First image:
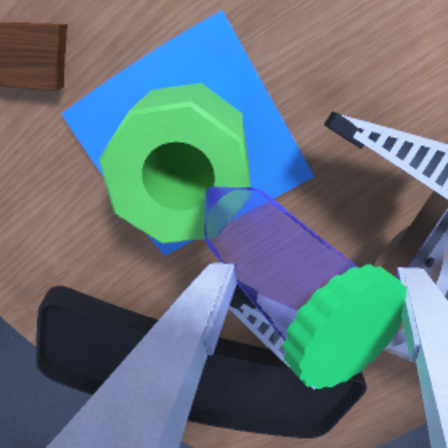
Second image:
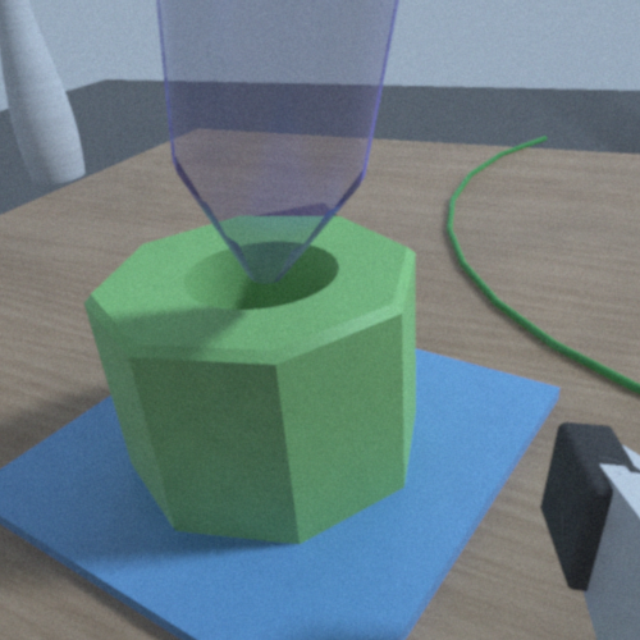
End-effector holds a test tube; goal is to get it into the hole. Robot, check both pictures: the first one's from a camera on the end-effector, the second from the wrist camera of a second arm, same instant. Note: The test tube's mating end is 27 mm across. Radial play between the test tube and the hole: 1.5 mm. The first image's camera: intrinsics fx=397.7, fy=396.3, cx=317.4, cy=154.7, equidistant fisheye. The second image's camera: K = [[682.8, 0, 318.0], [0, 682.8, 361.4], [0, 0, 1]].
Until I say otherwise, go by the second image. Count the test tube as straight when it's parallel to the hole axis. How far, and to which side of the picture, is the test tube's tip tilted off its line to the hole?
7° to the left
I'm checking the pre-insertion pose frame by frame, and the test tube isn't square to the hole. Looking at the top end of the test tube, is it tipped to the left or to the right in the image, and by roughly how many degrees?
To the right, about 7°
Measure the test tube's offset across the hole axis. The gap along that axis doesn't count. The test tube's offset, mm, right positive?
0.9 mm
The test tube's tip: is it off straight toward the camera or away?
Away, by 25°.
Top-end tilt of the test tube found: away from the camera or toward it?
The top end is tilted 25° toward the camera.
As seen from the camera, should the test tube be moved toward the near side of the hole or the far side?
far
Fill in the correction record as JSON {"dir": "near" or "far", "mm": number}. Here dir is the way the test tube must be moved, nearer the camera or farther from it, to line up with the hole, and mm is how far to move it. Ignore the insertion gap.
{"dir": "far", "mm": 15.1}
